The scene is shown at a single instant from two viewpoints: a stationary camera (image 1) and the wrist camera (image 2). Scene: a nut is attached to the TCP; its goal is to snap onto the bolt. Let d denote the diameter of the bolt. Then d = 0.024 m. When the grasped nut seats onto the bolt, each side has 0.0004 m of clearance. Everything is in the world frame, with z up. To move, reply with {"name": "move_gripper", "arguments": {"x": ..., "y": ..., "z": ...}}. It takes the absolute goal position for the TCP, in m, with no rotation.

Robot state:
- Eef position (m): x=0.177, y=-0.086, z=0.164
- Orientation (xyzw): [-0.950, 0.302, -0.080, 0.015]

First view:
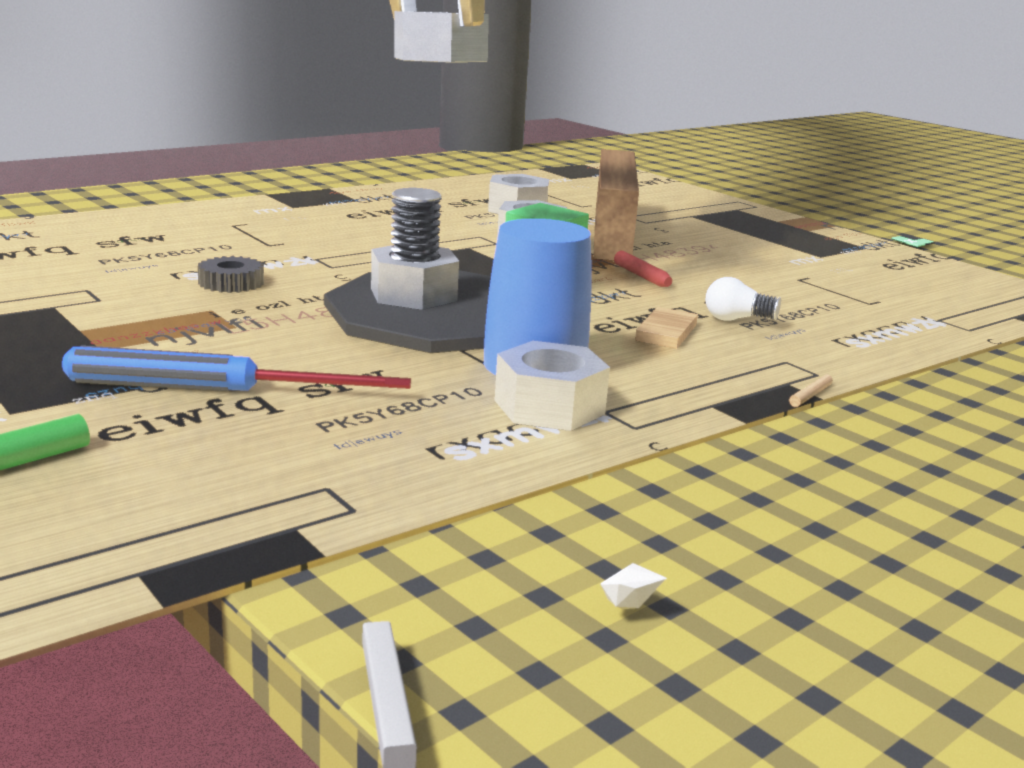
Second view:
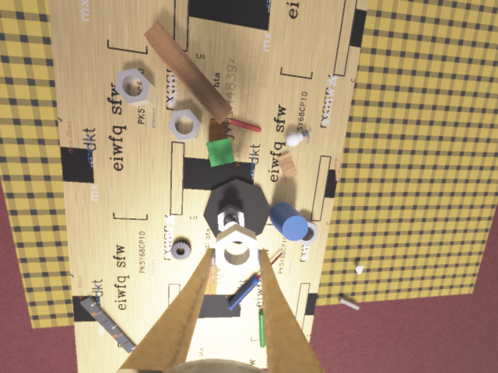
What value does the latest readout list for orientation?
[-0.950, 0.302, -0.080, 0.015]
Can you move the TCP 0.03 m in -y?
{"name": "move_gripper", "arguments": {"x": 0.177, "y": -0.116, "z": 0.164}}
